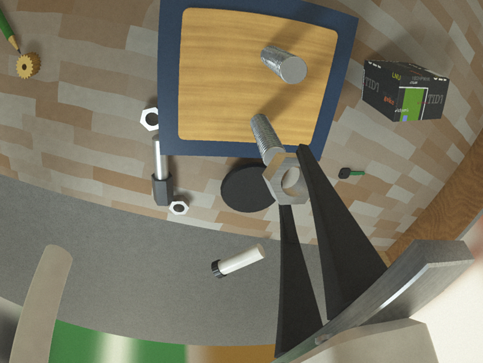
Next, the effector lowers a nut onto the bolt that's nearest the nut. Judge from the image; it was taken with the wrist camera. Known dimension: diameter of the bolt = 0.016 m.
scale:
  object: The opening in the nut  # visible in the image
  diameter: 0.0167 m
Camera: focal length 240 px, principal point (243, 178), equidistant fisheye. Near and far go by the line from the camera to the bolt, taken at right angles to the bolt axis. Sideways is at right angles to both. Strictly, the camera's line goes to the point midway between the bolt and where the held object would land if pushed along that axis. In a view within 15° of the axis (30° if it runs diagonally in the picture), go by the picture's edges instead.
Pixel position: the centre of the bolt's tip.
(275, 158)
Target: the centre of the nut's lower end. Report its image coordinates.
(286, 174)
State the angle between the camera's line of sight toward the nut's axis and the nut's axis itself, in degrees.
27
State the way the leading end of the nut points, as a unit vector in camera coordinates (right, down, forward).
[-0.20, -0.29, 0.93]
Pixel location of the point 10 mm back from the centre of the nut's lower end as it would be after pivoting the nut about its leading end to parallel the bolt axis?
(291, 185)
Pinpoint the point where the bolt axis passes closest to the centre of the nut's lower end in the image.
(281, 173)
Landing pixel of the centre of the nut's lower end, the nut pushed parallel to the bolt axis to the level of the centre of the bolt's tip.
(279, 159)
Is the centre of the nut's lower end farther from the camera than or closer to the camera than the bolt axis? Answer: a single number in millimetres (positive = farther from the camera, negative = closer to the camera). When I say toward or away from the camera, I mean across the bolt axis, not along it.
2.4
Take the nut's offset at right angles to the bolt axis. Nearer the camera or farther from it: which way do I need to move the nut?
Nearer the camera.
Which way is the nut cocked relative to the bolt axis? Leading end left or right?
Left
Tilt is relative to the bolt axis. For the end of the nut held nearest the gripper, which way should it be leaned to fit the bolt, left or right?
left
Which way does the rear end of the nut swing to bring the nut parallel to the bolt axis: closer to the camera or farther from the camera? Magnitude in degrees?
16° farther
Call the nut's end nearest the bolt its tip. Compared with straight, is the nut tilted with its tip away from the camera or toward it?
It's tilted with its tip away from the camera.
